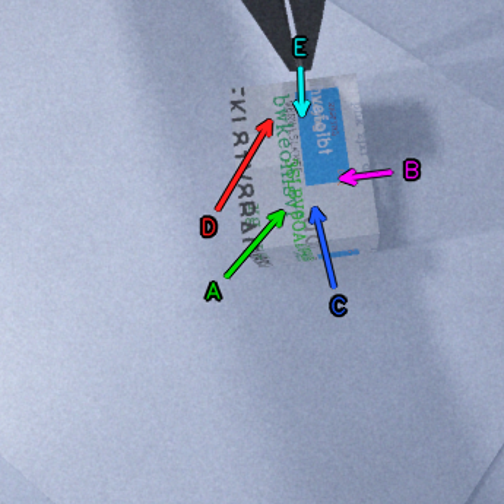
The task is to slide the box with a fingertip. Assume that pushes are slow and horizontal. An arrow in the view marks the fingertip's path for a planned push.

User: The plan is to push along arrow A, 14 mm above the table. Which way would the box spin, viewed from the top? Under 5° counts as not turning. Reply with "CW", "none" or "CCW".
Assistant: CCW
